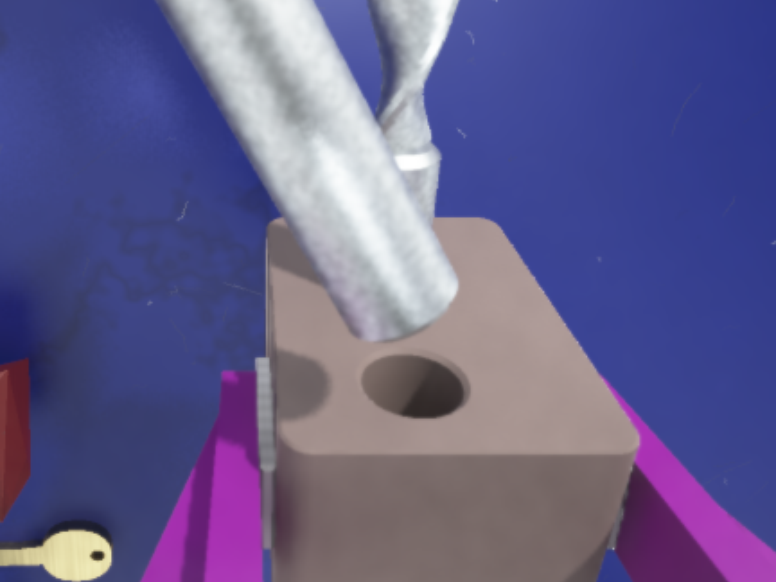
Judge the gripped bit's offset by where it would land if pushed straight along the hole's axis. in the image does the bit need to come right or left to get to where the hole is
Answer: right

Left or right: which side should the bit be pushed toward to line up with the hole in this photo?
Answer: right

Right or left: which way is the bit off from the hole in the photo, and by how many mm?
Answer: Left, 1.4 mm

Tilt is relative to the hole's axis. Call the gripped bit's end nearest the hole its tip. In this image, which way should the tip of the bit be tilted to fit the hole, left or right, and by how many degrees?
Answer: Left, 31 degrees

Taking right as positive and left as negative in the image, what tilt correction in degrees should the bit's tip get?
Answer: -31°

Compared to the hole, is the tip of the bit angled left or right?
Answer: Right.

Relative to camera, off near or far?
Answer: Near

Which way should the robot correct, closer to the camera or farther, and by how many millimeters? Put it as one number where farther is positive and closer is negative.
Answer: +9.6 mm
